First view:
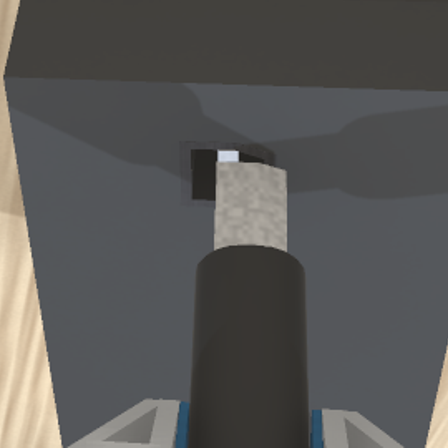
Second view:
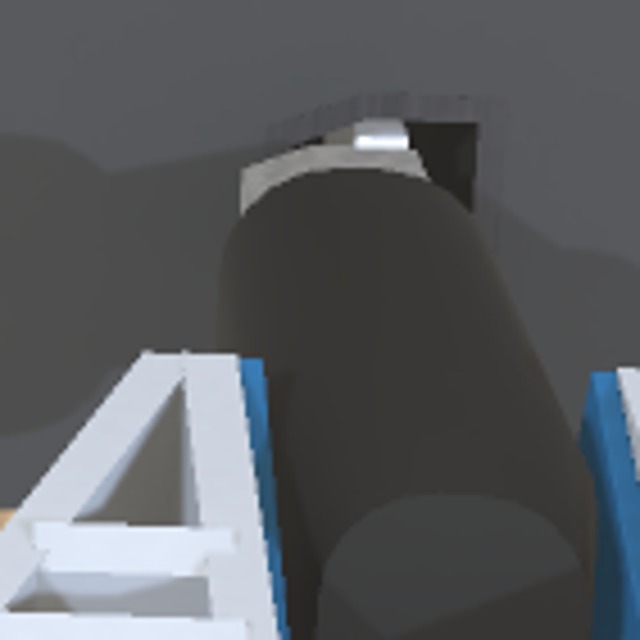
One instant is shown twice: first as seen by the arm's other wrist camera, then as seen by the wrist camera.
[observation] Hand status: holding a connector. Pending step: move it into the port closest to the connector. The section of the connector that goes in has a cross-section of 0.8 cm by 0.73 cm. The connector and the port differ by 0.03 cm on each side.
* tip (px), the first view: [251, 183]
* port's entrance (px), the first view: [227, 175]
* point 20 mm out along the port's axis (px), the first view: [220, 336]
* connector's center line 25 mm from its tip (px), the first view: [248, 400]
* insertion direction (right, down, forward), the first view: [0.08, -0.68, 0.73]
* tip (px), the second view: [324, 234]
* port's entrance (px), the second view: [380, 214]
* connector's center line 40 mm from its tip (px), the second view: [442, 626]
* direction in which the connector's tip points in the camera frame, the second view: [0.05, -0.14, 0.99]
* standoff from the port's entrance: 1.4 mm
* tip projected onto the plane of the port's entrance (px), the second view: [321, 222]
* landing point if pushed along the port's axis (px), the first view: [251, 173]
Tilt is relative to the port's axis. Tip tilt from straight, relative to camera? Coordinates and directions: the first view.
2° toward the camera.
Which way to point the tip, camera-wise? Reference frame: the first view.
Away from the camera.
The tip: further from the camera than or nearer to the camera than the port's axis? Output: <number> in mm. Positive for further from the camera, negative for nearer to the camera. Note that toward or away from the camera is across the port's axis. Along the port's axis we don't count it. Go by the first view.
-0.5
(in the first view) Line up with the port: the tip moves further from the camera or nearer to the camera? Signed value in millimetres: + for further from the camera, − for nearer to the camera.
0.5
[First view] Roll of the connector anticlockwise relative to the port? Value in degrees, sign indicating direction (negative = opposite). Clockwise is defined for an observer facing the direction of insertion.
0
